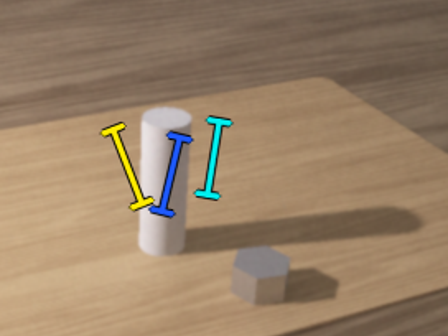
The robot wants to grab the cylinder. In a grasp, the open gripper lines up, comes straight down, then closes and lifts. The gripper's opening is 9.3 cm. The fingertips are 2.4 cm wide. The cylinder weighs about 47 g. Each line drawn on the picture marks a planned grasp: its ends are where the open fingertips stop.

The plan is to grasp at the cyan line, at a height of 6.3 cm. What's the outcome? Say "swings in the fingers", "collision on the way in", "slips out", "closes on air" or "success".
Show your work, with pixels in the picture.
Open fingertips: (207, 194) and (219, 121)
Way in: clear.
Between the pads: nothing. They close 0.2 cm to the side of it.
Answer: closes on air
